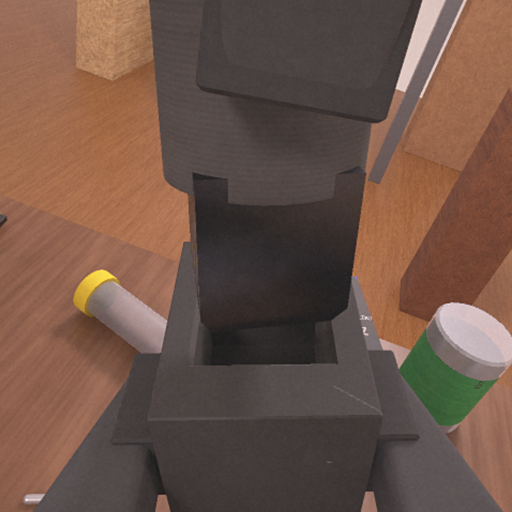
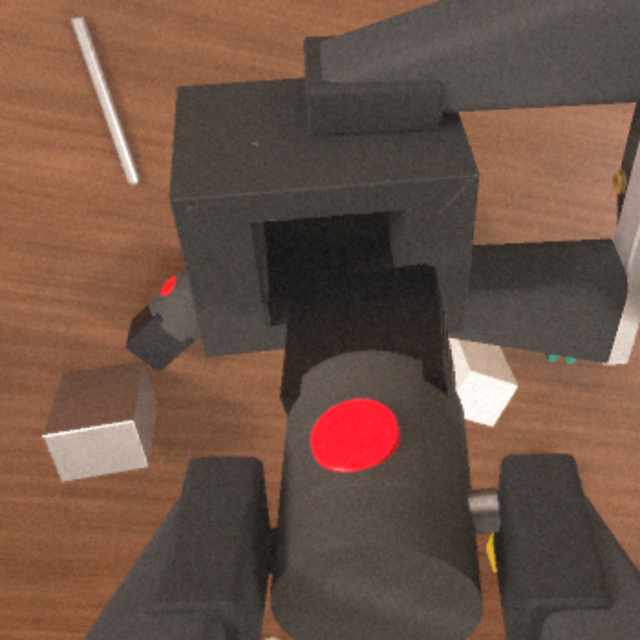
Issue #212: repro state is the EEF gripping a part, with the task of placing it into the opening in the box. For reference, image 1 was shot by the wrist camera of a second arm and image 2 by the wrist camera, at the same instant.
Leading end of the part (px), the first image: [261, 292]
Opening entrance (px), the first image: [262, 313]
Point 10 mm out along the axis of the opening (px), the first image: [261, 269]
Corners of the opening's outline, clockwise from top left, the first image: [204, 274], [319, 273], [332, 360], [192, 362]
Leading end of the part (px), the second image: [376, 314]
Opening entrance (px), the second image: [335, 274]
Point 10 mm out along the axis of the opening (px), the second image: [341, 320]
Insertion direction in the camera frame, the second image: [-0.13, -0.71, 0.69]
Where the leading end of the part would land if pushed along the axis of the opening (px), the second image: [369, 271]
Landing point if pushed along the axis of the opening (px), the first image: [262, 334]
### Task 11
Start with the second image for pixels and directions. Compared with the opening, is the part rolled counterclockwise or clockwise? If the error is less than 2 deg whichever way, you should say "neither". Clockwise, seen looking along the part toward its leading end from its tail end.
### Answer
Counterclockwise
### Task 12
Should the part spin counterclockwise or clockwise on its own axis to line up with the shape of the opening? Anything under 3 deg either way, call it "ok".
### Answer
Clockwise
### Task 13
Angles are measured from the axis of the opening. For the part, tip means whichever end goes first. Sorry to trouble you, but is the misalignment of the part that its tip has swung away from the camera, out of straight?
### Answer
Yes
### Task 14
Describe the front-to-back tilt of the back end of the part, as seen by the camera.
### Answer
Leaning toward the camera
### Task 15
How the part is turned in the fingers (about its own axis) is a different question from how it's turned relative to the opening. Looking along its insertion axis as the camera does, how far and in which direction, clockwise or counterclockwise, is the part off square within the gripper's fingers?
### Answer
It's 10.3° counterclockwise off square in the fingers.
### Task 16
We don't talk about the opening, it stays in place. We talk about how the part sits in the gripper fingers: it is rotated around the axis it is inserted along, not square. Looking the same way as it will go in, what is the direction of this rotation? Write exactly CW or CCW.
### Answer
CCW
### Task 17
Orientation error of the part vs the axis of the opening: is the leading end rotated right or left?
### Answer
Right
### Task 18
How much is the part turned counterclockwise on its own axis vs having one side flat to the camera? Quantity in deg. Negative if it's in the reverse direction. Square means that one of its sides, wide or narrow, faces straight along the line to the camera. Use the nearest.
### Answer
10.7
